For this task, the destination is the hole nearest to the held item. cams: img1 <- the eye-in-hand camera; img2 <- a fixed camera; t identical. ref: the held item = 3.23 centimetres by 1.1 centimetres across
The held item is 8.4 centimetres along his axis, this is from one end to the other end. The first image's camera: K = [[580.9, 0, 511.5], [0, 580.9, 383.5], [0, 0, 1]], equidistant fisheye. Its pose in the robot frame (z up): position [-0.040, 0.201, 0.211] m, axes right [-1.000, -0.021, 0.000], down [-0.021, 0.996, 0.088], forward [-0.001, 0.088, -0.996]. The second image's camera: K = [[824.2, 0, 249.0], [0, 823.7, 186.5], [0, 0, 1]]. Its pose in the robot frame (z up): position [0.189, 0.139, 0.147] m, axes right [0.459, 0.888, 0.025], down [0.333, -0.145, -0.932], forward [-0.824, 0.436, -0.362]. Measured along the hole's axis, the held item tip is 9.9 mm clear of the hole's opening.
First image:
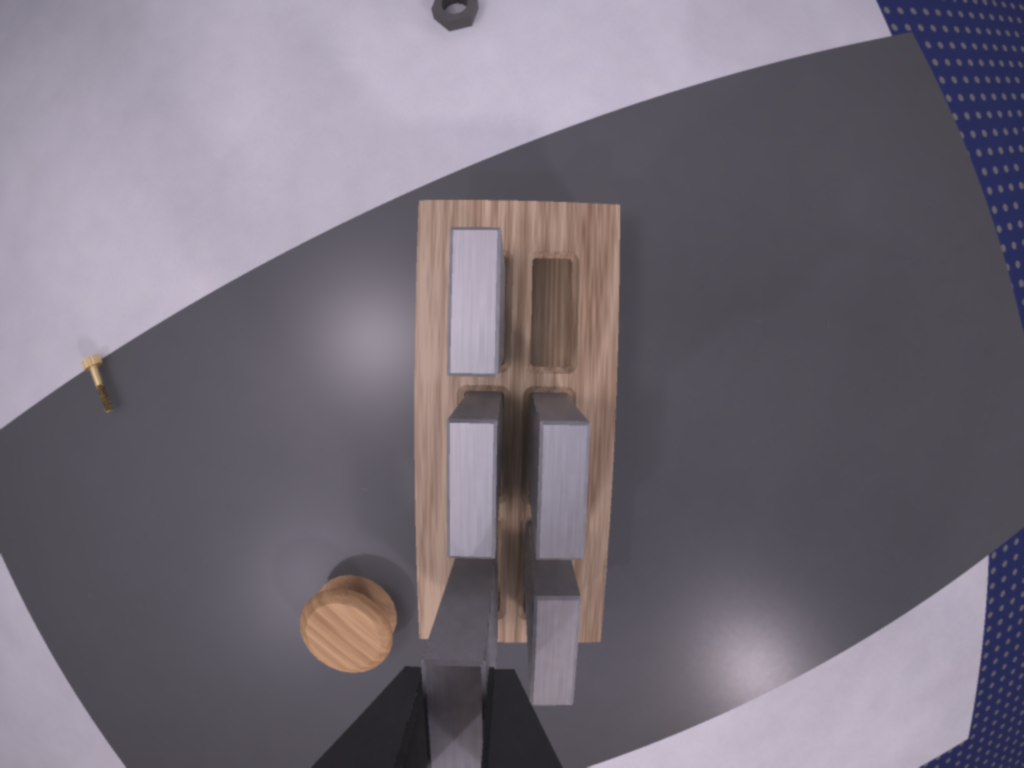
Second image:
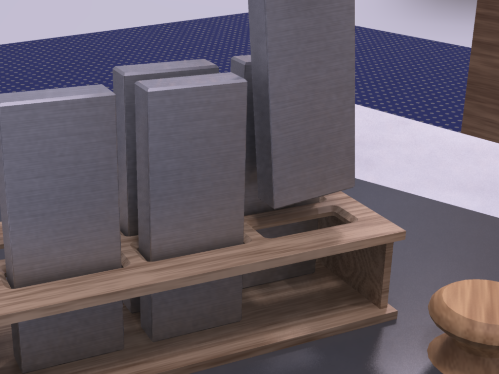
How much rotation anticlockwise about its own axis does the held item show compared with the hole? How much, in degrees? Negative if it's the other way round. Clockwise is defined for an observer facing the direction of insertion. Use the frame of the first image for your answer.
1.2
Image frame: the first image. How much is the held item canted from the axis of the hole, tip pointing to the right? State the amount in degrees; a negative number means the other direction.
0.6
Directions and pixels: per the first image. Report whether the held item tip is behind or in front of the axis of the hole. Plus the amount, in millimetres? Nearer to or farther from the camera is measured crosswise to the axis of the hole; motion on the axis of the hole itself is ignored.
Behind, 1.2 mm
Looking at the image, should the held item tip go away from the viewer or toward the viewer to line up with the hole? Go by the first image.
Toward
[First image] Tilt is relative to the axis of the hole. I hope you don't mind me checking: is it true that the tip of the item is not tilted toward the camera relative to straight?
Yes
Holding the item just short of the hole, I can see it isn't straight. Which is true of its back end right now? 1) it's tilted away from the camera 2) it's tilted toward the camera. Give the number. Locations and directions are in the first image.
2
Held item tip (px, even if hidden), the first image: (480, 585)
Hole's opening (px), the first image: (481, 569)
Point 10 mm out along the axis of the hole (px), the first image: (480, 581)
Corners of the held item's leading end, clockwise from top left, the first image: (463, 537), (495, 537), (496, 630), (465, 629)
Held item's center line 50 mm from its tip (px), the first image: (468, 656)
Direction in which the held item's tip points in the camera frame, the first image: [0.00, 0.00, 1.00]
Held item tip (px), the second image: (307, 193)
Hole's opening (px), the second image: (302, 221)
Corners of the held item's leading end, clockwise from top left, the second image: (260, 199), (337, 178), (353, 187), (274, 209)
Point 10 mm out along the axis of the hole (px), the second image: (304, 194)
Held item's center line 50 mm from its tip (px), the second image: (303, 49)
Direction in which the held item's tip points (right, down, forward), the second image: [0.05, 0.92, 0.40]
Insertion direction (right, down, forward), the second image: [-0.03, 0.93, 0.36]
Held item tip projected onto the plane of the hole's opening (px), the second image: (305, 220)
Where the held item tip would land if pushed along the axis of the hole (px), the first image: (481, 572)
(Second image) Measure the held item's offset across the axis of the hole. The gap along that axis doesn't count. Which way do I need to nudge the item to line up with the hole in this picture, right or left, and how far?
Left, 1.0 mm
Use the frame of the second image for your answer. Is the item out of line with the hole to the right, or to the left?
right
